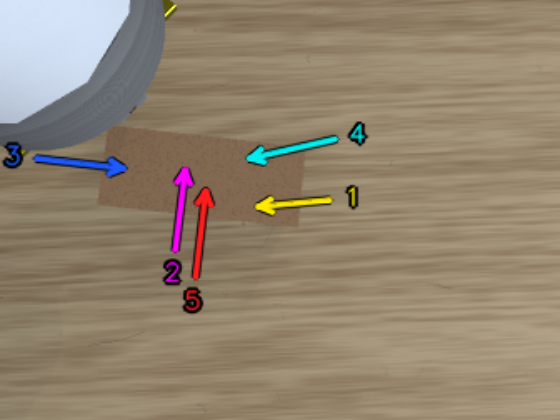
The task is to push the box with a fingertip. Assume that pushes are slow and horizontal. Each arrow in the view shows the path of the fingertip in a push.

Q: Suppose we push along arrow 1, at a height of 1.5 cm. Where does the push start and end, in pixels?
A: From [329, 200] to [258, 206]

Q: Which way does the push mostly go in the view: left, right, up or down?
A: left

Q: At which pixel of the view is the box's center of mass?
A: [205, 178]

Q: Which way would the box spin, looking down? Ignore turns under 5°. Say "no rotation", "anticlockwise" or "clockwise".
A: clockwise
